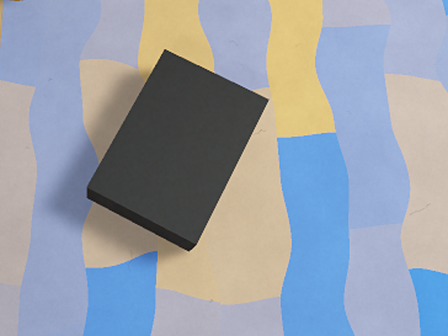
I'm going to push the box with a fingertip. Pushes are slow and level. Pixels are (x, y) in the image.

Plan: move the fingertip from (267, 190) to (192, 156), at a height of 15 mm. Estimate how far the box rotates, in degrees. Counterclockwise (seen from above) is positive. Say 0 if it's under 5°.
0
